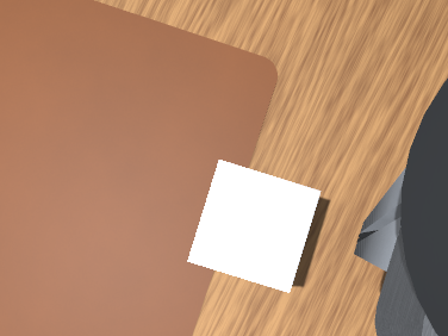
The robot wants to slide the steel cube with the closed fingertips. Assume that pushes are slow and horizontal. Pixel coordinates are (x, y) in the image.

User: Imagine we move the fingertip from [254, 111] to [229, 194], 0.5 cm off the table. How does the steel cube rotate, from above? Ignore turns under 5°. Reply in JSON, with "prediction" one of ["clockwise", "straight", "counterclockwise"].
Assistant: {"prediction": "counterclockwise"}
